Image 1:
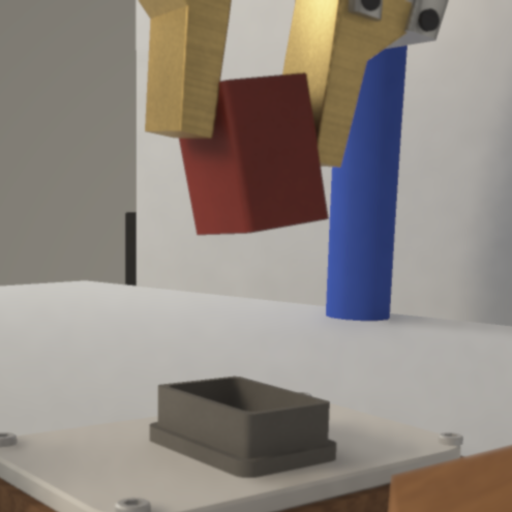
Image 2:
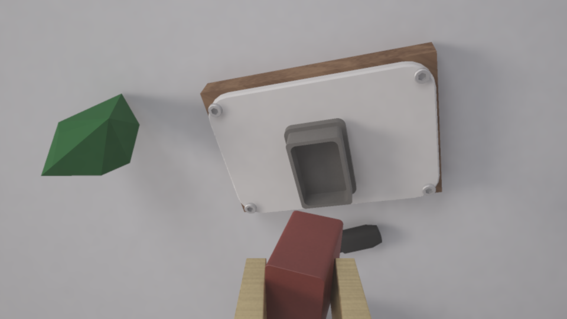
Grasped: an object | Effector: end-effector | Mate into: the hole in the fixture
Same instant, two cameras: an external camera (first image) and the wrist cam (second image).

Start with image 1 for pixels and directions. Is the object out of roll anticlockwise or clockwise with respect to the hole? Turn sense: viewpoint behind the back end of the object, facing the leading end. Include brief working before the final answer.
Across its leading end, its midline runs from (219, 234) to (298, 220)
Matched to the hole, that would run from (224, 234) to (293, 221)
So it's rolled about 14° clockwise
So: clockwise
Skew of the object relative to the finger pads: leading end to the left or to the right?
right
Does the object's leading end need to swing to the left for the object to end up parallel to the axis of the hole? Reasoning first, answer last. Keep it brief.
Leading end at (260, 227)
20 mm back along its center line: (244, 134)
If it were straight, that would be at (262, 133)
The difference has a component of 18.3 px to the left
At about 4.66 px/mm, that's 18.3 / 4.66 = 3.9 mm
Its back end leans asin(3.9 / 20) = 11° that way, so its leading end points to the right
So: yes
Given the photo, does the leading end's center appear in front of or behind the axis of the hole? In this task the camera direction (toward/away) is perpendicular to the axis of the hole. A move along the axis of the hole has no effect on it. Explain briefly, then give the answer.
Image 1: leading end at (260, 227), hole at (242, 393)
Image 2: leading end at (315, 247), hole at (320, 175)
Let g be the gap along the axis, d the offset away from image 1's camera, and s the offset to the right in image 1
s ≈ 3.1 mm
In image 1 it looks 36.8 mm out along the axis: 0.98 g + 0.21 d = 36.8
In image 2 it looks 27.8 mm out along the axis: 0.58 g - 0.75 d + 0.31 s = 27.8
Solving: g = 38.8 mm, d = -5.8 mm
So: in front
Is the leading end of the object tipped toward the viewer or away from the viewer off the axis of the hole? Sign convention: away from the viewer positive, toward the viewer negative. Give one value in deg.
1
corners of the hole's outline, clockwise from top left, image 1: (164, 385), (235, 377), (323, 401), (249, 412)
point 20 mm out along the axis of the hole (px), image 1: (244, 308)
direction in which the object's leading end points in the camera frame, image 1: [0.15, 0.96, 0.24]
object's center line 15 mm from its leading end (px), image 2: (304, 275)
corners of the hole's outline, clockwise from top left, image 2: (289, 147), (337, 140), (348, 201), (305, 206)
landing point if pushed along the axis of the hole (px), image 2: (320, 186)
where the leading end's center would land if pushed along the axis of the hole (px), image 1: (255, 398)
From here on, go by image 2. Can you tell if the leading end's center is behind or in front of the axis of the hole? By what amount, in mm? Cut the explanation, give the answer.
6.3 mm behind
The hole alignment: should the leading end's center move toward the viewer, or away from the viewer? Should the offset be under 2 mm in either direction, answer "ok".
toward
